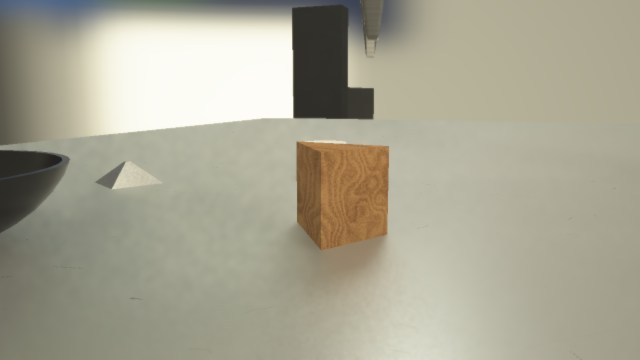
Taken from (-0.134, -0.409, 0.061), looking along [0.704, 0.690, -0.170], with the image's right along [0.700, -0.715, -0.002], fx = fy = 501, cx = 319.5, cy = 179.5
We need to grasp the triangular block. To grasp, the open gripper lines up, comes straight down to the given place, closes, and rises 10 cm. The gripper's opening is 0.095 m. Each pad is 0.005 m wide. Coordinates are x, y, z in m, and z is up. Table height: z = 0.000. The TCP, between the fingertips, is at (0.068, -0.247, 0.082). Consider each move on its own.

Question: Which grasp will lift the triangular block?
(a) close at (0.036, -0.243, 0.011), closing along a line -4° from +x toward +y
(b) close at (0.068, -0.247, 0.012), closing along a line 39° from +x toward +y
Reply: (a)

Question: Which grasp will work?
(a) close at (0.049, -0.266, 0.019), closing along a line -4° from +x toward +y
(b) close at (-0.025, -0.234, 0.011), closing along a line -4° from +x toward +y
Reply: (a)

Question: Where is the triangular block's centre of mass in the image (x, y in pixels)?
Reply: (334, 191)

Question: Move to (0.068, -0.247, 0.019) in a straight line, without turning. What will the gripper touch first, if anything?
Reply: The triangular block

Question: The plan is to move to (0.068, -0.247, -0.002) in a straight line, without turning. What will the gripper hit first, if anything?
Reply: The triangular block

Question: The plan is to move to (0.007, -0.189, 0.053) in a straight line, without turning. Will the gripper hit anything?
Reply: No
